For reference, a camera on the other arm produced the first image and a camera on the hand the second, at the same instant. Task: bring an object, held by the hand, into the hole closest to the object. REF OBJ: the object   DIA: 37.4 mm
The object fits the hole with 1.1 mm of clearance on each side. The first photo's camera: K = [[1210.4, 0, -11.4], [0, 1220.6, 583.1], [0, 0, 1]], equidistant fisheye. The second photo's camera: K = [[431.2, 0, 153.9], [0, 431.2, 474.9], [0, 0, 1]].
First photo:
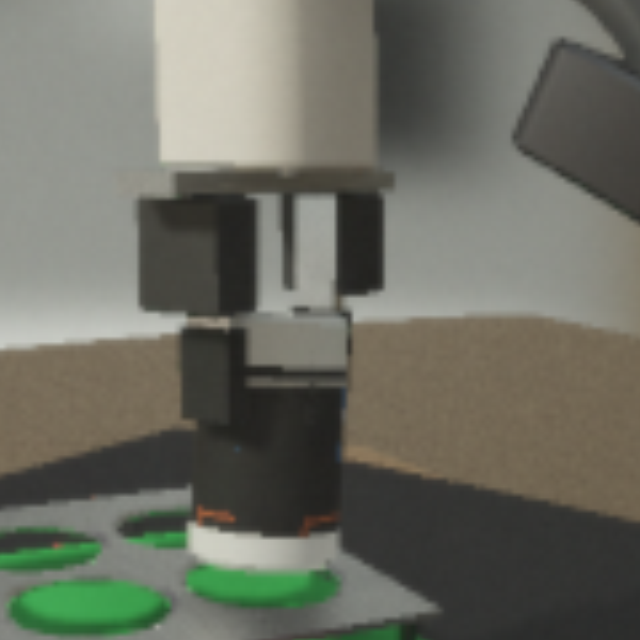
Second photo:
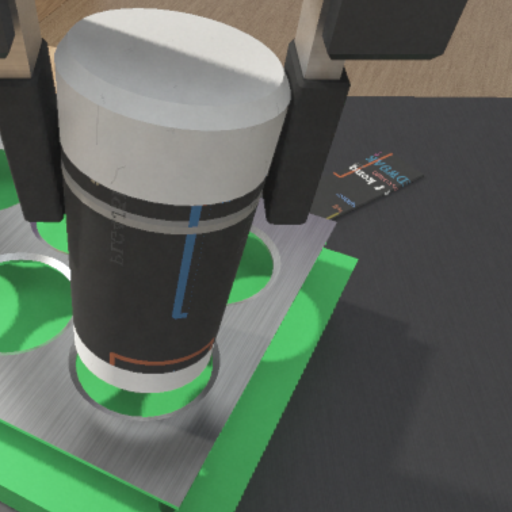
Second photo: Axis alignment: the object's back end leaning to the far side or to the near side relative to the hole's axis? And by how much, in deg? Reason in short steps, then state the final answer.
If it were straight, the object would be seen about 42° from end-on
It's seen about 45° from end-on
Its back end leans 45 - 42 = 3° to the far side, so its leading end points to the near side
Answer: 3° to the far side
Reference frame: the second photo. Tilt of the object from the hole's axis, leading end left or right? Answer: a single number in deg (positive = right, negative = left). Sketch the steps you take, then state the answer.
Leading end at (143, 344)
50 mm back along its center line: (167, 134)
If it were straight, that would be at (135, 139)
The difference has a component of 33.0 px right
At about 5.75 px/mm, that's 33.0 / 5.75 = 5.7 mm
Its back end leans asin(5.7 / 50) = 7° that way, so its leading end points left
Answer: -7
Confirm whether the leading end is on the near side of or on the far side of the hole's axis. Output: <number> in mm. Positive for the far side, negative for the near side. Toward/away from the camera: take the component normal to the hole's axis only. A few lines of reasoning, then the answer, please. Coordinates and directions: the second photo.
The second photo: leading end at (143, 344), hole at (144, 356)
The first photo: leading end at (262, 558), hole at (262, 577)
Let g be the gap along the axis, d the offset away from the second photo's camera, and s the offset to the right in the second photo
s ≈ -0.1 mm
In the second photo it looks 3.4 mm out along the axis: 0.65 g + 0.76 d = 3.4
In the first photo it looks 4.7 mm out along the axis: 0.94 g + 0.17 d + 0.29 s = 4.7
Solving: g = 5.0 mm, d = 0.2 mm
Answer: 0.2
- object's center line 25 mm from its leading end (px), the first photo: (267, 458)
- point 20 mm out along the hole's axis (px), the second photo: (142, 301)
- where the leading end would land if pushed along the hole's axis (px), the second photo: (144, 356)
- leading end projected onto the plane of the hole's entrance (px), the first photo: (261, 577)
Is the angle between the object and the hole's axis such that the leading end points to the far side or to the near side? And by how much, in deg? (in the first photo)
7° to the near side
